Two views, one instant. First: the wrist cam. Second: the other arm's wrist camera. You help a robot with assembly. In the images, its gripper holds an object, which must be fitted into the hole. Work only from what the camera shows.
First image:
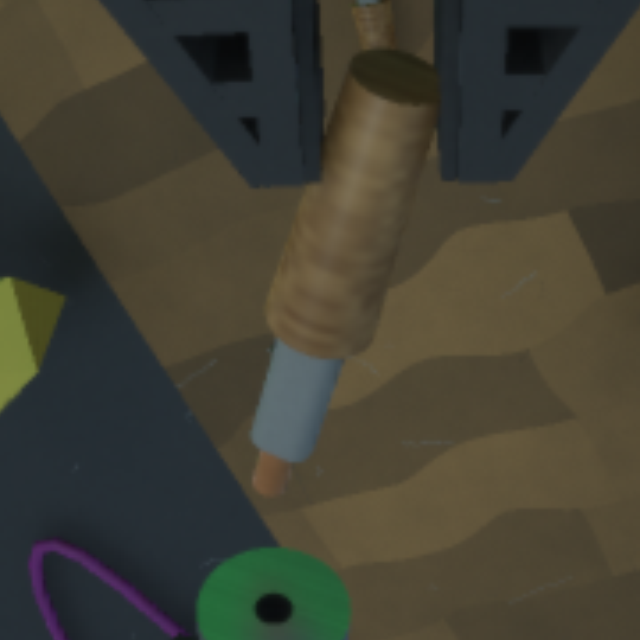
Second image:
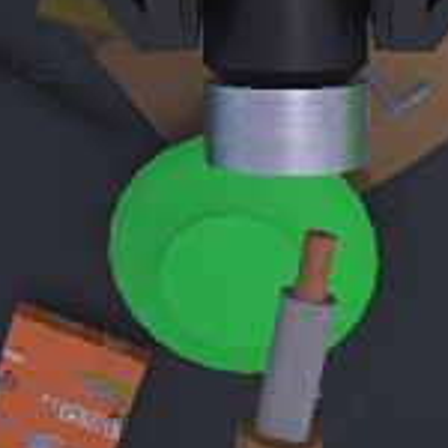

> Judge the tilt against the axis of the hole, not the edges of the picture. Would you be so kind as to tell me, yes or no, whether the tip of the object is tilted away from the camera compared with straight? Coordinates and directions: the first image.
Yes
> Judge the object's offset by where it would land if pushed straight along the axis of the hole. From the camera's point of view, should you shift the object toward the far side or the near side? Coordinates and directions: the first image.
The near side
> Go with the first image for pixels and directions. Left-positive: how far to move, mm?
-1 mm
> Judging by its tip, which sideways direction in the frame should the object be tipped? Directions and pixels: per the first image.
Right
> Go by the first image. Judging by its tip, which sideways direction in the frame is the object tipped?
Left
